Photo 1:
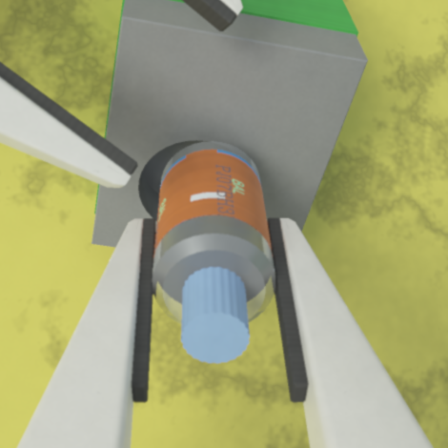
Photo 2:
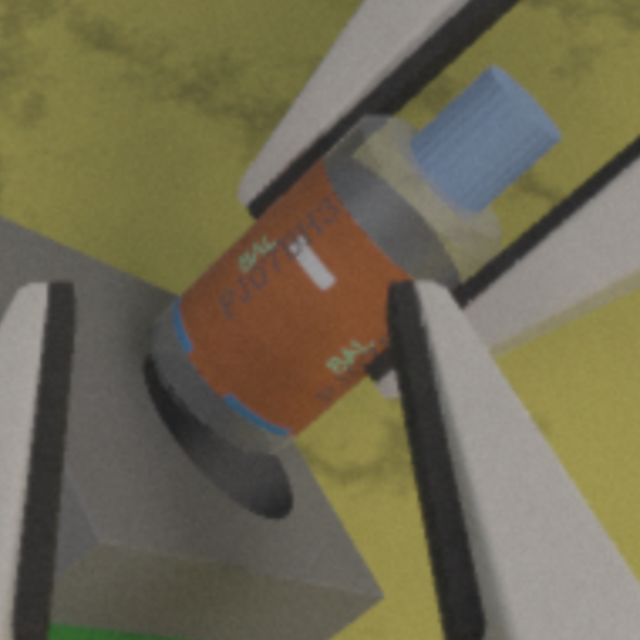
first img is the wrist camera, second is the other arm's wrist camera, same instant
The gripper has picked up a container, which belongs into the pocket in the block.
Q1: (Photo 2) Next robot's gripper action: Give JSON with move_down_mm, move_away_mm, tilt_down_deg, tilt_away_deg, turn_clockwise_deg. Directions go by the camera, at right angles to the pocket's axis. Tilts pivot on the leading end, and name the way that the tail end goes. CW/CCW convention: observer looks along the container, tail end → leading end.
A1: {"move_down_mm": 4.7, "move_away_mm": 3.4, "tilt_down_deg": 1, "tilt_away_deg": 6, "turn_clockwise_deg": 0}
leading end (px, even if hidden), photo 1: (210, 181)
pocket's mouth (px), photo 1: (195, 189)
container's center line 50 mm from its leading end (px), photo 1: (215, 332)
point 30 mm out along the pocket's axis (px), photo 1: (197, 277)
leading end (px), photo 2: (209, 392)
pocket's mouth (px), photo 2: (219, 432)
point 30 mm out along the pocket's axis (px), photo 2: (398, 279)
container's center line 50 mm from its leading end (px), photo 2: (515, 111)
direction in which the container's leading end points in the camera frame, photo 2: [-0.65, 0.63, 0.41]
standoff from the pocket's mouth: 3.7 mm
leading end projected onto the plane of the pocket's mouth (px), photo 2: (188, 410)
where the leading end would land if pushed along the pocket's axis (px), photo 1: (209, 172)
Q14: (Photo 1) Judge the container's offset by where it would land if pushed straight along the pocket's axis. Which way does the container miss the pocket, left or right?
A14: right
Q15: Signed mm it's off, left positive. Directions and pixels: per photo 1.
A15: -3.5 mm
